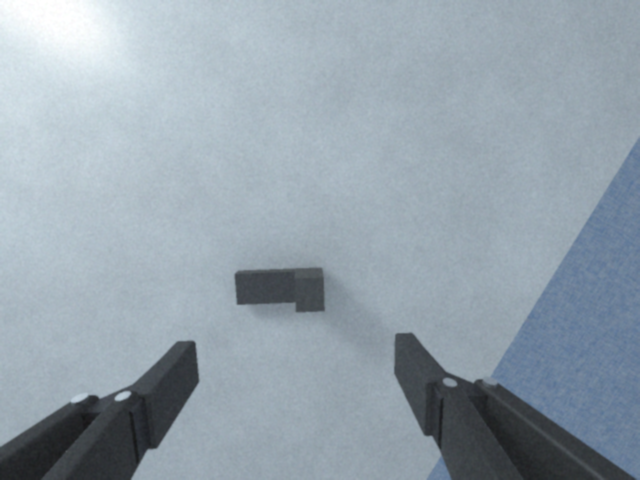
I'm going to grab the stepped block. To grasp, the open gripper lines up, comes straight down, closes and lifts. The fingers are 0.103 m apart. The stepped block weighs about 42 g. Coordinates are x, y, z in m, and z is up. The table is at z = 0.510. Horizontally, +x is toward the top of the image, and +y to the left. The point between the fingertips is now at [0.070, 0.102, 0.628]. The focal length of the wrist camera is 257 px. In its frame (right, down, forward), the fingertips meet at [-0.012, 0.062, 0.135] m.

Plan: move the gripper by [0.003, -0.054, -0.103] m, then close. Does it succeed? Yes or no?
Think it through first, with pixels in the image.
Open fingertips: [306, 289] and [417, 286]
Their height above the table: 0.015 m
Way in: a finger hits the stepped block at [303, 284].
Answer: No
